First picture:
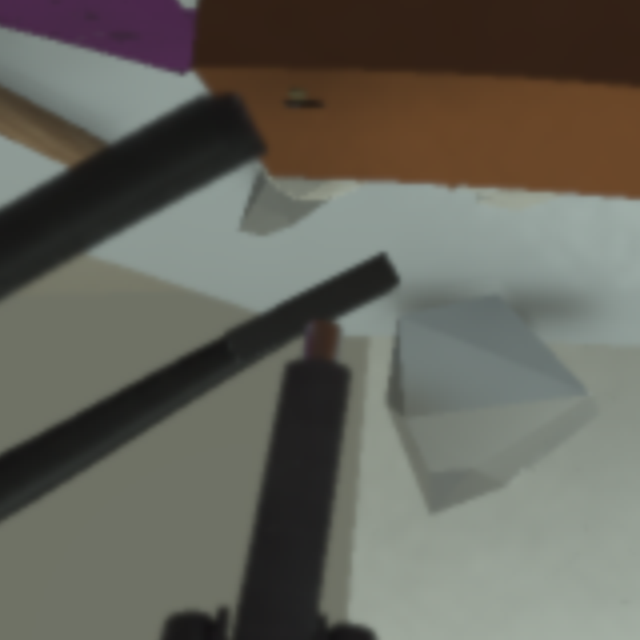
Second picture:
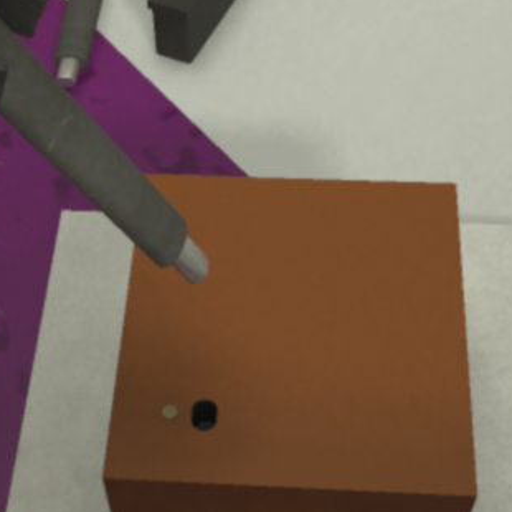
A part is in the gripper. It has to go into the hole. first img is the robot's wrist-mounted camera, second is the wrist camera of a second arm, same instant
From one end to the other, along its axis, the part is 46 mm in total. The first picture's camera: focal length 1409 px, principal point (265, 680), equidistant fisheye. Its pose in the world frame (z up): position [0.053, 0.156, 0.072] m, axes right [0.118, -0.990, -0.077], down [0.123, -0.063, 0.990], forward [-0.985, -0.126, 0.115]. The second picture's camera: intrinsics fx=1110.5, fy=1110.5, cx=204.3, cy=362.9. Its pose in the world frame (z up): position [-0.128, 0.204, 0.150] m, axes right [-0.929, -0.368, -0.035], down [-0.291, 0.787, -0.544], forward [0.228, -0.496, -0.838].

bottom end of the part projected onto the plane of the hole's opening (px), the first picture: (341, 105)
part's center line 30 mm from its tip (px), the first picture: (284, 572)
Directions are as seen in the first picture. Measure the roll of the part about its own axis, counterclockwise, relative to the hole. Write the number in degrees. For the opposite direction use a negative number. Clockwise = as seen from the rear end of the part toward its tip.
-2
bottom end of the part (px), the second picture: (198, 270)
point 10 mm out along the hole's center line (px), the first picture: (297, 191)
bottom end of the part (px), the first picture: (325, 328)
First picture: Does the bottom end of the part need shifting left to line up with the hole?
yes
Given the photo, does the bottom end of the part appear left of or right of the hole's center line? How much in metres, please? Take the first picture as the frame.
right, 0.0041 m
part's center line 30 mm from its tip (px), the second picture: (25, 94)
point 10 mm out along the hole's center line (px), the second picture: (201, 373)
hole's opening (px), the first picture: (304, 104)
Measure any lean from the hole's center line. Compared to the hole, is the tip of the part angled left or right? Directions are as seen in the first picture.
Right.
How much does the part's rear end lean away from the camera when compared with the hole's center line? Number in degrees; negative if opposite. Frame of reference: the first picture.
-30
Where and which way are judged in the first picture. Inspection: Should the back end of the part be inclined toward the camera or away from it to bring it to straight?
The back end should be inclined 30° away from the camera.
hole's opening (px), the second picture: (204, 414)
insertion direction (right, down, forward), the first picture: [0.08, -0.99, -0.11]
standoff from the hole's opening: 0.0250 m
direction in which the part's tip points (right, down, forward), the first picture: [0.15, -0.90, 0.40]
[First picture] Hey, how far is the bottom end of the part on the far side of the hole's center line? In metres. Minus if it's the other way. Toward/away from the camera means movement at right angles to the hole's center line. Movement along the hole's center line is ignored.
-0.0007
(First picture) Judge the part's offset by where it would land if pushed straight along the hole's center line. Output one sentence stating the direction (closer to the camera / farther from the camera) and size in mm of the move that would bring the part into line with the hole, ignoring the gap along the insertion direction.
Move it 0.7 mm farther from the camera.
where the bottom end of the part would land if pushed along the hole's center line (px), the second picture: (206, 387)
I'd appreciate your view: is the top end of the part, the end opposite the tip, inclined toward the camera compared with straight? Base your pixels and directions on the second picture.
No
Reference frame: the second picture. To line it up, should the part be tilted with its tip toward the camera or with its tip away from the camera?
Tilt it 5° with its tip away from the camera.
